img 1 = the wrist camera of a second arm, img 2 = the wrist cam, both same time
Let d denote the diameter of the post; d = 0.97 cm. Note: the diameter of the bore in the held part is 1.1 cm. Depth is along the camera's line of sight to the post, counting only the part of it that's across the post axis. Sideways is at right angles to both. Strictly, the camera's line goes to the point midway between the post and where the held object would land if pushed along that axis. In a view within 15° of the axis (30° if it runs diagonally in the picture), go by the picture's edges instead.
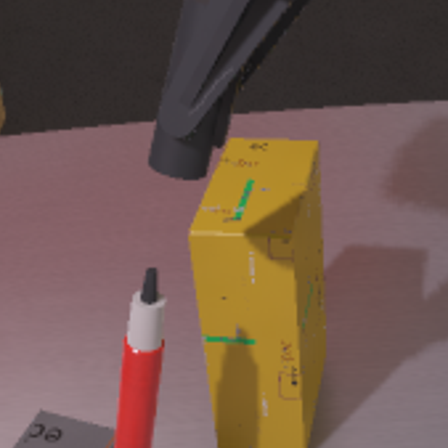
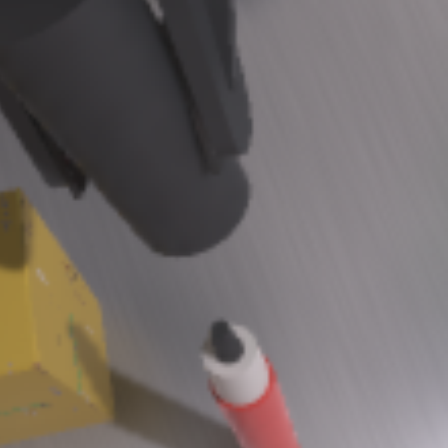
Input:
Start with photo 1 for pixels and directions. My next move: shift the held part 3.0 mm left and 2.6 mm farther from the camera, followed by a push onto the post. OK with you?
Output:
No. Tilt the held part's back end 5.4° left and 8.8° closer to the camera, pivoting on its leading end. Then make that move, and guide it straight on.
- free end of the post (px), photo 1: (152, 270)
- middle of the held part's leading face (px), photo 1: (176, 169)
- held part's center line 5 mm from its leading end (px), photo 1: (181, 149)
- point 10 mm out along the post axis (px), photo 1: (156, 237)
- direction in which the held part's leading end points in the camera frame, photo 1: [-0.24, 0.87, 0.42]
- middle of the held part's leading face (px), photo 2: (192, 204)
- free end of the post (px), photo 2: (220, 329)
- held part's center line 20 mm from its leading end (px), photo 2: (125, 110)
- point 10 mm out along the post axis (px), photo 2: (208, 303)
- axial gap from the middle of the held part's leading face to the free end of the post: 31.2 mm
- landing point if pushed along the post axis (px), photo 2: (229, 305)
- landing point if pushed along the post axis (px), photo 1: (163, 277)
